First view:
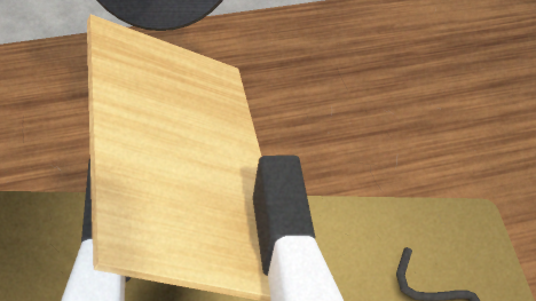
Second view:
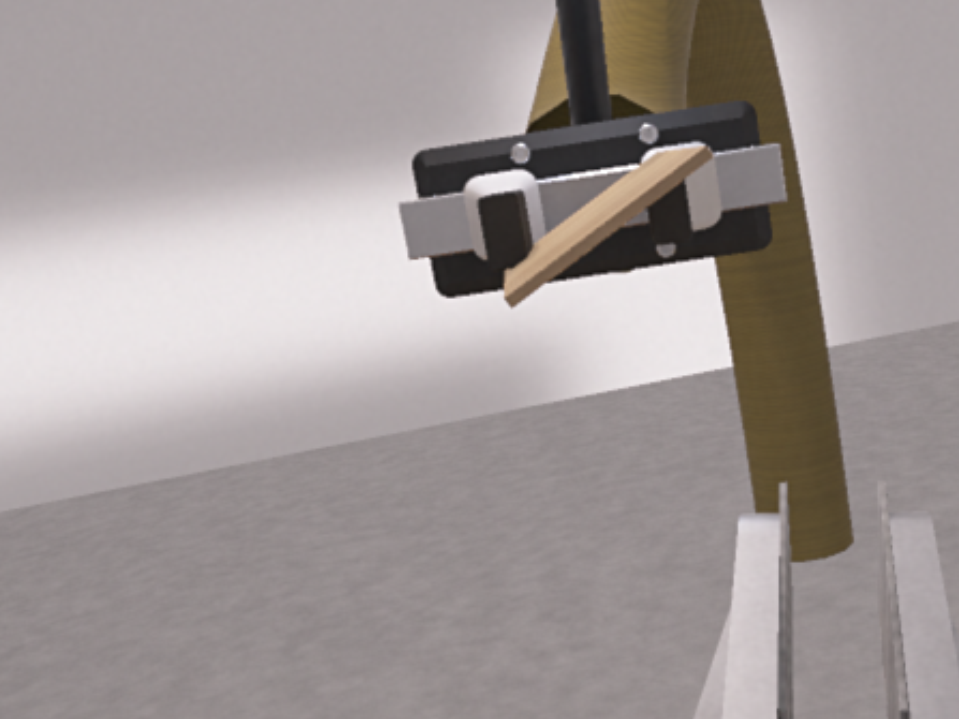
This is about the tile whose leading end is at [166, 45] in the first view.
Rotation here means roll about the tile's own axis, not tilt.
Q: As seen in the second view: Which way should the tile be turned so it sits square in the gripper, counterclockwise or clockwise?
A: clockwise
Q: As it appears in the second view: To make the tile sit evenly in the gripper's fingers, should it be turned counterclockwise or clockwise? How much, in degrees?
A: 28 deg clockwise
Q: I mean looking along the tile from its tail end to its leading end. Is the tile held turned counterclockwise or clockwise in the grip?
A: clockwise
